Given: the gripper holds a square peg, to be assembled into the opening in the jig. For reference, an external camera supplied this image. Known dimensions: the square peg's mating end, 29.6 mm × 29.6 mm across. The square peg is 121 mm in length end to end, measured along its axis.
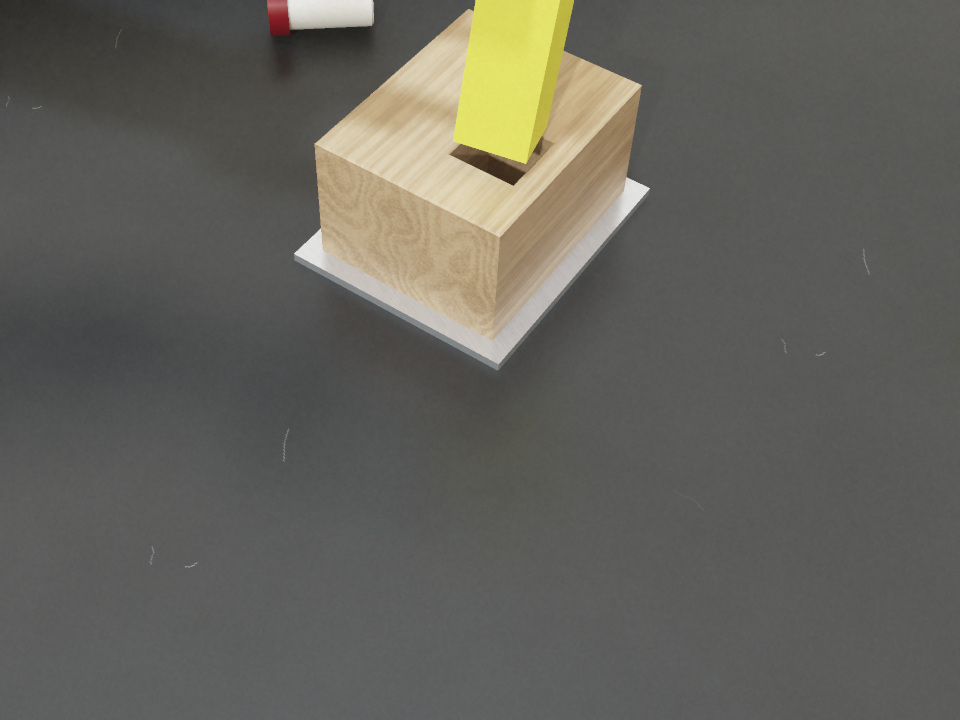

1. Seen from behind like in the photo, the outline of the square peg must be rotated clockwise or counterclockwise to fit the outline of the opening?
clockwise
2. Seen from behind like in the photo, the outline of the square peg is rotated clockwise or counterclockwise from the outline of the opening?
counterclockwise
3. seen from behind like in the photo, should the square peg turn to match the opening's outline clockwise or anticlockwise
clockwise
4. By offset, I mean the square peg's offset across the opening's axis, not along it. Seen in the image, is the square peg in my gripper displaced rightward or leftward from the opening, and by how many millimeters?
Leftward, 0.9 mm
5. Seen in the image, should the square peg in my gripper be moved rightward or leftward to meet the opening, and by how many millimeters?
Rightward, 0.9 mm
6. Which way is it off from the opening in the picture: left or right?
Left
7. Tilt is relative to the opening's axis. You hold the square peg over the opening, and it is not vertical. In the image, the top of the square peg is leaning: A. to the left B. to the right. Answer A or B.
B
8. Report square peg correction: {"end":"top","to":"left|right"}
{"end":"top","to":"left"}
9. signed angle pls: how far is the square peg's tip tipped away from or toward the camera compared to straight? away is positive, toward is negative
-9°
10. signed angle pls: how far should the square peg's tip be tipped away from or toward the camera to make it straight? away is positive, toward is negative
+9°
